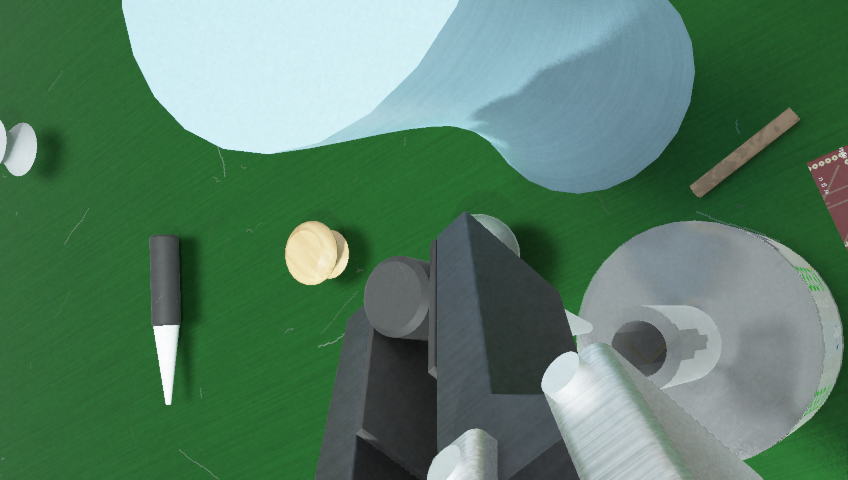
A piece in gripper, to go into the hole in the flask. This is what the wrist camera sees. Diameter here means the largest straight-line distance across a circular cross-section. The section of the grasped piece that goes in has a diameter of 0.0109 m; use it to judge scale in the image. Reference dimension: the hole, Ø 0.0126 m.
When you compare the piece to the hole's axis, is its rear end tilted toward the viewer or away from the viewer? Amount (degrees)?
away, 1.0 deg
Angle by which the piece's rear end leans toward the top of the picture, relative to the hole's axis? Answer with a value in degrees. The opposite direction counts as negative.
+5.2
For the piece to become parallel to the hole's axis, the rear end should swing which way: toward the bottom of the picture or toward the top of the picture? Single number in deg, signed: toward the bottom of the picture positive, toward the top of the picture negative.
+5.2
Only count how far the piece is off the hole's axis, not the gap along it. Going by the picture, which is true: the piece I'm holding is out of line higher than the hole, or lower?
higher
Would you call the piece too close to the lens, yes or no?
No
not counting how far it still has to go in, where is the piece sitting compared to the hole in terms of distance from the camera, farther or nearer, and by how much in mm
farther, 7 mm
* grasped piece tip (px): (588, 327)
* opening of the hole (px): (638, 349)
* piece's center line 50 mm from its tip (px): (470, 308)
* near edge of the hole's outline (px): (666, 346)
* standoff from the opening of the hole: 10 mm
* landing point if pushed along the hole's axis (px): (604, 326)
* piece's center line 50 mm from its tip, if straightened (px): (476, 334)
